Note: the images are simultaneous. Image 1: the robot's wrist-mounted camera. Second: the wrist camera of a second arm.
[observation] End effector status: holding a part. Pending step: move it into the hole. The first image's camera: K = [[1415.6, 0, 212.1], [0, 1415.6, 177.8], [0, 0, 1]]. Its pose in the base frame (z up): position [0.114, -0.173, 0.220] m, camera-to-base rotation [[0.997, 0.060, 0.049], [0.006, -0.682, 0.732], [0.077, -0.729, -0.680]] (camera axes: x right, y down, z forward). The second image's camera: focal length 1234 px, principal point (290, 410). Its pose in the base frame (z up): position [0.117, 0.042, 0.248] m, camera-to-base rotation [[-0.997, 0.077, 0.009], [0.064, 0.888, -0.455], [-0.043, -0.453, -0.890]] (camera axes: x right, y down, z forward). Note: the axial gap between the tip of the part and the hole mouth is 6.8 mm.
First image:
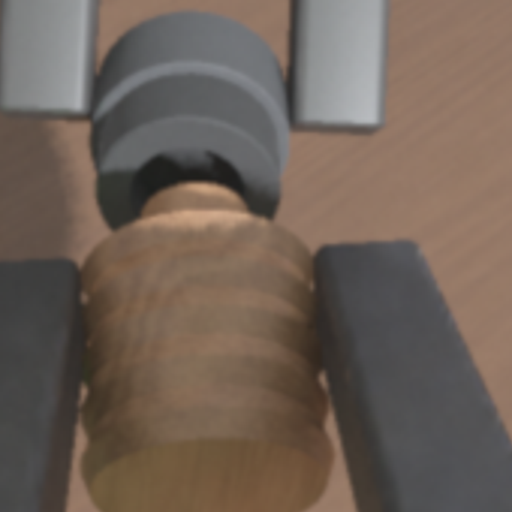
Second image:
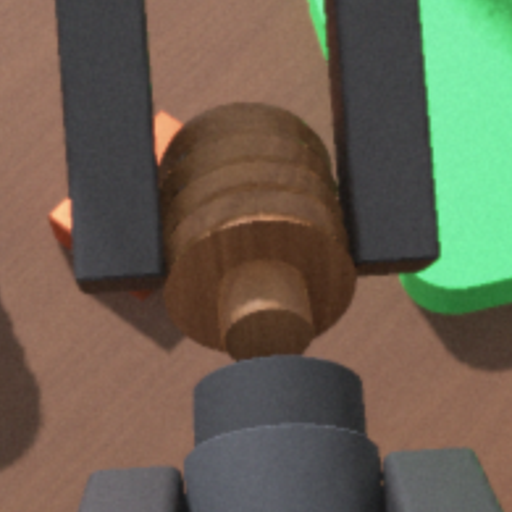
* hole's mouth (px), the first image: (187, 194)
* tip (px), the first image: (194, 213)
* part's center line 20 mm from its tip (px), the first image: (201, 355)
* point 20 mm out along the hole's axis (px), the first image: (184, 298)
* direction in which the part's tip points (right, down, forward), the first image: [-0.05, -0.81, 0.59]
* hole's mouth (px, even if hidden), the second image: (277, 389)
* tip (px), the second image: (268, 339)
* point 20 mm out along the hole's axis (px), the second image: (269, 263)
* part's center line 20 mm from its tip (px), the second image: (253, 241)
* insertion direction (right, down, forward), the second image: [0.06, 0.93, -0.36]
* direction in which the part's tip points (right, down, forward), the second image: [0.13, 0.78, -0.61]
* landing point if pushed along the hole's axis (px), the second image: (271, 383)
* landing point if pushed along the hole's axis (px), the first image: (195, 180)

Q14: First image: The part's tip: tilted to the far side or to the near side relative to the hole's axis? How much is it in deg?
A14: near side, 17.0°

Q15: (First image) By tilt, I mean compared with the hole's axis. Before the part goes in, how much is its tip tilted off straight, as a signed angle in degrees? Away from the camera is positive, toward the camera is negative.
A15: -17.0°

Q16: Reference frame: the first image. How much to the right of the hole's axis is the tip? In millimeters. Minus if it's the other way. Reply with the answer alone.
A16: +0.9

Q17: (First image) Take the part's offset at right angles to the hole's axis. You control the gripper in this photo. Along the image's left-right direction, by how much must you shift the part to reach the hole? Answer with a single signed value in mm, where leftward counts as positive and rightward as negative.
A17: +0.9 mm

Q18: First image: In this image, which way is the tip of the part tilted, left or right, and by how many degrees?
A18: Left, 3.6 degrees

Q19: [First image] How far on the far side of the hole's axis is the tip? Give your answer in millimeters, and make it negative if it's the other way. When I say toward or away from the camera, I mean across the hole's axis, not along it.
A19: -2.3

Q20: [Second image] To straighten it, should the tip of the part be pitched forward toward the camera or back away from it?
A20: The tip should be pitched back away from the camera.

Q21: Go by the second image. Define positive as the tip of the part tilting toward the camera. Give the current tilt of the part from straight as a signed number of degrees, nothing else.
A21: 16.9
